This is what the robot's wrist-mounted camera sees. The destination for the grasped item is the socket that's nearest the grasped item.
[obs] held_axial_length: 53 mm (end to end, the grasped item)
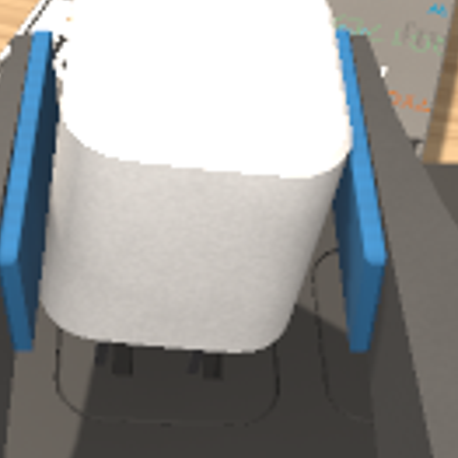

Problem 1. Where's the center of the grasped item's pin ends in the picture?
(147, 324)

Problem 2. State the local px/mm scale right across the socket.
6.9

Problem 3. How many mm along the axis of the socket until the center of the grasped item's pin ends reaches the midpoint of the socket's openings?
3.9 mm

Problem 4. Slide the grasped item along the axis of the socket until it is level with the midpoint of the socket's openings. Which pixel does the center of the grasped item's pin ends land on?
(145, 339)

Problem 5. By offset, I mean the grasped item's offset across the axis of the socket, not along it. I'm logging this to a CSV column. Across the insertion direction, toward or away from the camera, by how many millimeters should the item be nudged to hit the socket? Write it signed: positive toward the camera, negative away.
-2.6

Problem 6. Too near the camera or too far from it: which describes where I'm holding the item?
Too near the camera.

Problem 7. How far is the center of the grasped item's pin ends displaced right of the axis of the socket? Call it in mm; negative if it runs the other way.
-2.9

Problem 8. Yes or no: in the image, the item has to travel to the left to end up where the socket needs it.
No

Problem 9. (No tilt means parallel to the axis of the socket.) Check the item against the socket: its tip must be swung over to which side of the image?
Right
